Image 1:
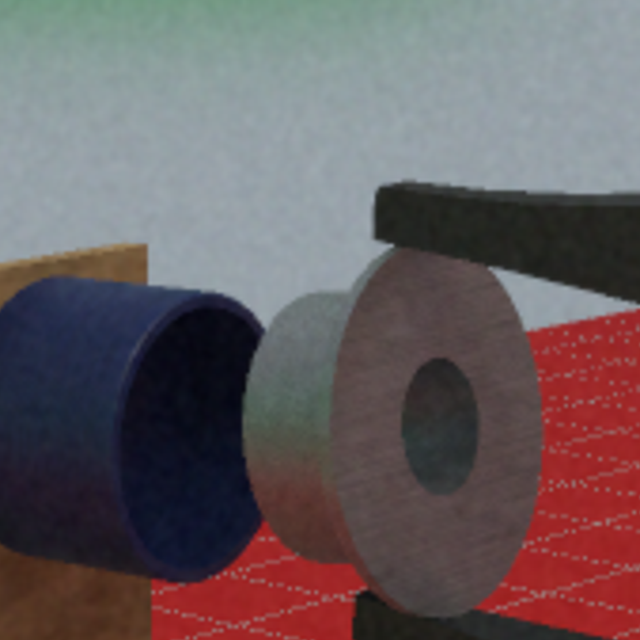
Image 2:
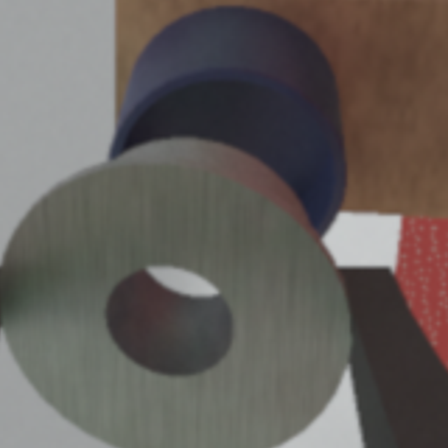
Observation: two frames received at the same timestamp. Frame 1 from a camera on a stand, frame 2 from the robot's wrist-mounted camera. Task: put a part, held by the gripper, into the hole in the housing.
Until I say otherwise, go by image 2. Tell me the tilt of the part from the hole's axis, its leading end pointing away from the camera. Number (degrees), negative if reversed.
-1

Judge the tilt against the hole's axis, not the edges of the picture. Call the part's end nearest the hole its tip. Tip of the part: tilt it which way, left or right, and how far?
6° to the left

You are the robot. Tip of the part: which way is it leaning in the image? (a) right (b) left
a
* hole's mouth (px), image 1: (202, 437)
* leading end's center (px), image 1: (325, 426)
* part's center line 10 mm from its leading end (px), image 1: (388, 426)
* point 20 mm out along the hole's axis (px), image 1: (323, 455)
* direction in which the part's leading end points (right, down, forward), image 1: [-0.76, 0.15, 0.63]
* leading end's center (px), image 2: (194, 245)
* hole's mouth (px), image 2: (226, 178)
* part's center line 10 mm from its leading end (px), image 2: (181, 286)
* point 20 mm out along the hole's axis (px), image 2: (220, 247)
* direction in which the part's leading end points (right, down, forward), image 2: [0.19, -0.39, 0.90]
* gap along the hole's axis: 2.02 cm
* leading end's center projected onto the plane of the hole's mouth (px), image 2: (202, 175)
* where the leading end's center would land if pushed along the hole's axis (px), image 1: (202, 409)

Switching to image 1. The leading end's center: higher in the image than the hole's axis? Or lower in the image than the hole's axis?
higher

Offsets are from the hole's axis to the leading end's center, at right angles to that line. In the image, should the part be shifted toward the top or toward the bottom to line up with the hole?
Toward the bottom

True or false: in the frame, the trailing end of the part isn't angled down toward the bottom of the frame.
True

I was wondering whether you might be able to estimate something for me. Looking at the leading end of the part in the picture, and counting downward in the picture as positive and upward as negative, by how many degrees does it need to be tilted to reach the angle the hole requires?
-6°
